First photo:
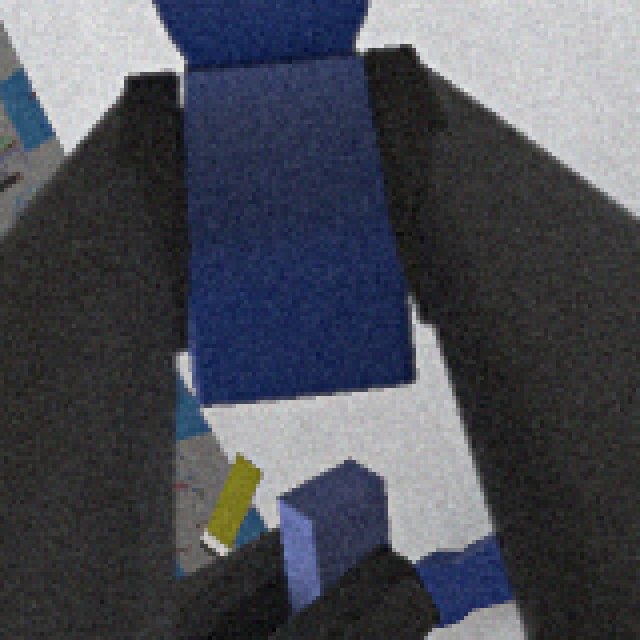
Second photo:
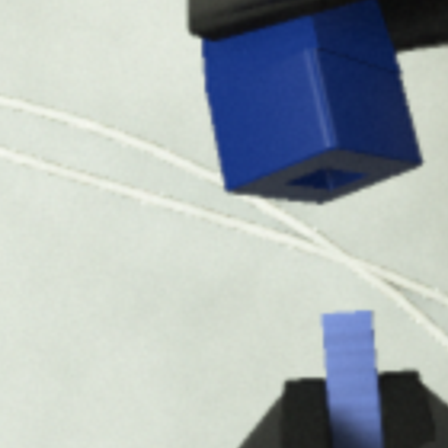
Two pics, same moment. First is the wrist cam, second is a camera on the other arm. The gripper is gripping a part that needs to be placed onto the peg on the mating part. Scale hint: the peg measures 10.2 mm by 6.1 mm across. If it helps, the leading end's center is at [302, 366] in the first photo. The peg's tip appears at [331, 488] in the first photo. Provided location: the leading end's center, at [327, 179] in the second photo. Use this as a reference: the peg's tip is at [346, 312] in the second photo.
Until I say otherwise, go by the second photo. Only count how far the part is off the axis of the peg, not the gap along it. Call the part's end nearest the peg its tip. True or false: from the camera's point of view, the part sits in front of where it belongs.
True

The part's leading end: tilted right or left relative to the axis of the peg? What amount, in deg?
Right, 8 deg

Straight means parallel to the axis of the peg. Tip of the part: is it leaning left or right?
Right.

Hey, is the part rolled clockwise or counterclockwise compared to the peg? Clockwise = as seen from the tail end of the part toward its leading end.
Clockwise

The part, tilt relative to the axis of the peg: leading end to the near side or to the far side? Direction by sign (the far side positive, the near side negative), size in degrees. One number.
-6

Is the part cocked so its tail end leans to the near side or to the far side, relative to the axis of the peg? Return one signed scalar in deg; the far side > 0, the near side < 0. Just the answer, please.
6
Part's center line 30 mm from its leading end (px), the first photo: [273, 91]
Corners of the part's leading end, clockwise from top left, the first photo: [198, 345], [398, 324], [419, 385], [194, 409]
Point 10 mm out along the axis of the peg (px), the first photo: [323, 417]
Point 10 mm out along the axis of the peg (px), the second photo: [340, 234]
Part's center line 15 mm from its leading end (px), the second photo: [303, 70]
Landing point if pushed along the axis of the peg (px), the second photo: [338, 313]
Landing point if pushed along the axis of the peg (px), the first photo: [316, 489]
